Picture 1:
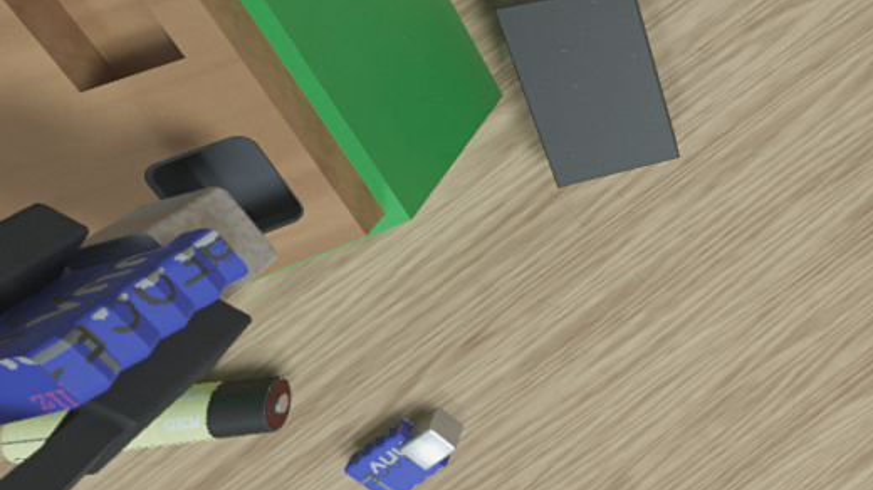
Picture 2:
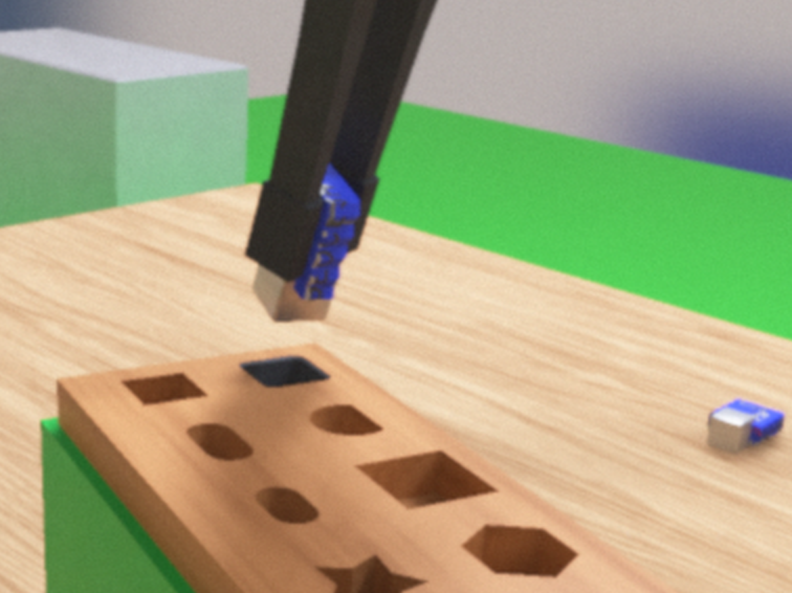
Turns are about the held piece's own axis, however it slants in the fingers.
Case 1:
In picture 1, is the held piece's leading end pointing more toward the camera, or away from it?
Away
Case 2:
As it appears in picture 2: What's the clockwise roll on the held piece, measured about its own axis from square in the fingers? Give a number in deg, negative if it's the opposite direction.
+28
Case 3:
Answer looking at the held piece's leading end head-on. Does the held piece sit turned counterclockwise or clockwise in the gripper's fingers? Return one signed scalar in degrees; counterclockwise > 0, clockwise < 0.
+28
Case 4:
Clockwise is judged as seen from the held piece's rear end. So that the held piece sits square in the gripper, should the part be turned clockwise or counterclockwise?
Counterclockwise
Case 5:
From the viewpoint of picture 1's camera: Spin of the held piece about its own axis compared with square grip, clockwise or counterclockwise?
Clockwise
